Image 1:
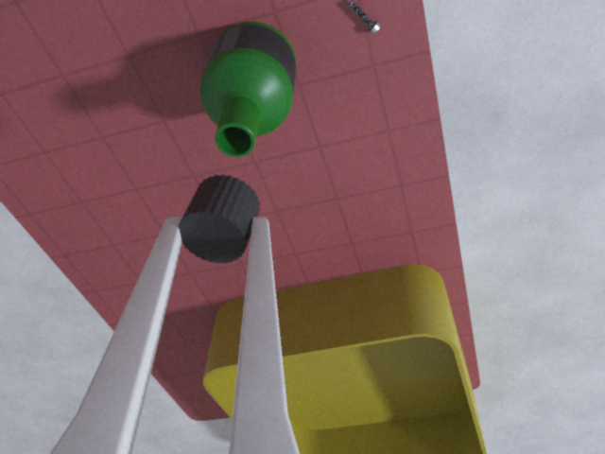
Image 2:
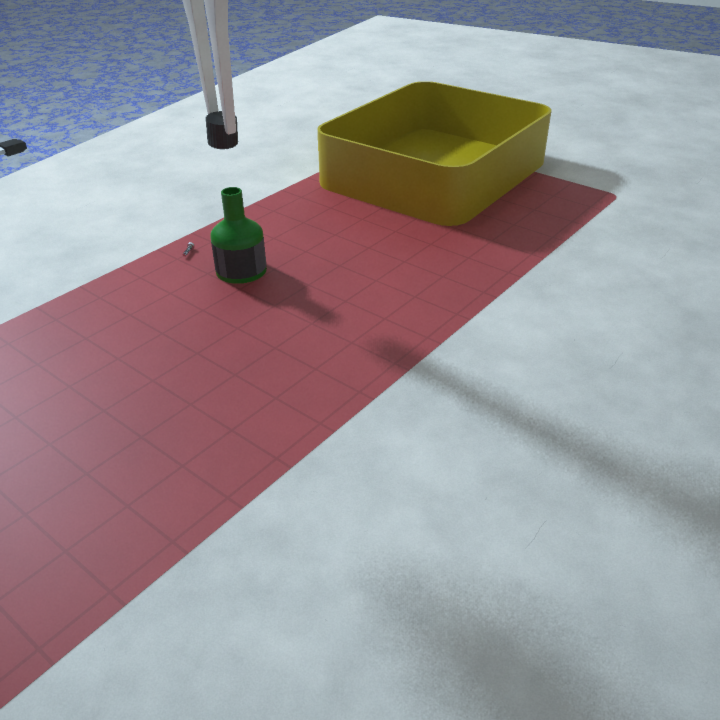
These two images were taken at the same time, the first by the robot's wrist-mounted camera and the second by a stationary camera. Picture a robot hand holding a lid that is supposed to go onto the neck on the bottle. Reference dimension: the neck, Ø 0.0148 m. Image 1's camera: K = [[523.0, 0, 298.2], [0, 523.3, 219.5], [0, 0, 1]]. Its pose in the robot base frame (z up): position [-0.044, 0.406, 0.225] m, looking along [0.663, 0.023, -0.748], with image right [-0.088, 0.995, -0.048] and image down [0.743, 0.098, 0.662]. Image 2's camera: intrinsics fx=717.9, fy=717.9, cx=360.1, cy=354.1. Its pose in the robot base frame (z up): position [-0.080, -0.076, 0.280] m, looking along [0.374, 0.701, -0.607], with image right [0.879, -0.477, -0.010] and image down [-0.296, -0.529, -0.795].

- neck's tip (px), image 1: [234, 141]
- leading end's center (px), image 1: [228, 200]
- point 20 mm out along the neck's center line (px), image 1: [226, 173]
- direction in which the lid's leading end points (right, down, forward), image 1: [0.18, -0.66, 0.73]
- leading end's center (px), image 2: [222, 142]
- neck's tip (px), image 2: [231, 191]
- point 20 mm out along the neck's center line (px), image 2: [227, 164]
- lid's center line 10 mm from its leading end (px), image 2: [222, 128]
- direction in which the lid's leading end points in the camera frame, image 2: [-0.07, 0.73, 0.68]
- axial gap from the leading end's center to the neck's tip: 34.6 mm
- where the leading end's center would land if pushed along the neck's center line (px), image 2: [229, 189]
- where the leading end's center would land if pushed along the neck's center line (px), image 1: [242, 140]
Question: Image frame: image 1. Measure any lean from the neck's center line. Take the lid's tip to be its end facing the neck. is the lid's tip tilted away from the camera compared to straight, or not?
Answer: no
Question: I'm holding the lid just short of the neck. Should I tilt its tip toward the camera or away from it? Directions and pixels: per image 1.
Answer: Away from the camera.
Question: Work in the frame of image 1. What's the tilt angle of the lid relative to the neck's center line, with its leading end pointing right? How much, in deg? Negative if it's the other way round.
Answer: 7
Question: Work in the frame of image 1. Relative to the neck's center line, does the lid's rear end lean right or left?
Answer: left
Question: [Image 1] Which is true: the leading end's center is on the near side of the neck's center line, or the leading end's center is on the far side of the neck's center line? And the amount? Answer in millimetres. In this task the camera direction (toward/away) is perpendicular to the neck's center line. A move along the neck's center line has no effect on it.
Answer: near side, 1.1 mm
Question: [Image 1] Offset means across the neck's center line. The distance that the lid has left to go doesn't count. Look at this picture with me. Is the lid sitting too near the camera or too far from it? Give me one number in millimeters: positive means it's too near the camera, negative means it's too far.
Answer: +1.1 mm
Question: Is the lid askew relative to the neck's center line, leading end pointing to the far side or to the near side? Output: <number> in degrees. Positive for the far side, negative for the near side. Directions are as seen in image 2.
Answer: 7
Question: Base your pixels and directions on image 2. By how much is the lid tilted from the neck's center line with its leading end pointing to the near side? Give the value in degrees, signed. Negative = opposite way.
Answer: -7
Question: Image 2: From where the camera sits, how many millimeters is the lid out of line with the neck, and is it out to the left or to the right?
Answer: 1.4 mm, to the left
